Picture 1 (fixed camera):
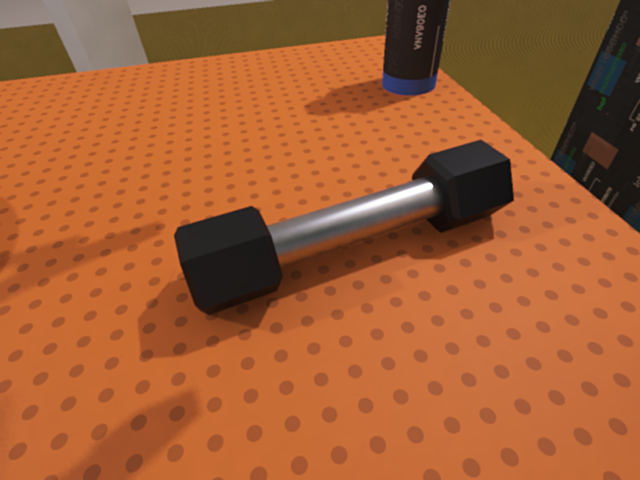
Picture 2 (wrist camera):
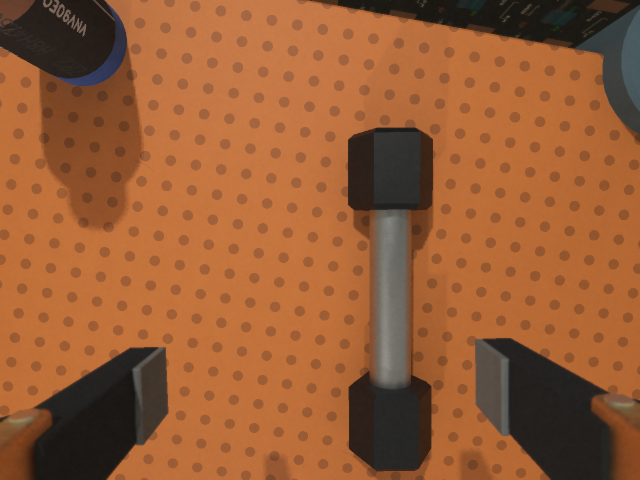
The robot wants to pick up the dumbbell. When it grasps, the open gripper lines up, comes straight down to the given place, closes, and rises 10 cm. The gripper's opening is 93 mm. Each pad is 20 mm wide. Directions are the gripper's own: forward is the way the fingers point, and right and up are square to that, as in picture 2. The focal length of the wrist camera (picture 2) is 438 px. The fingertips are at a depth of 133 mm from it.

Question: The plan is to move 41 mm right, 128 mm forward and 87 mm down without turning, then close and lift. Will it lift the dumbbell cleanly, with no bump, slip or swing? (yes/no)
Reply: no
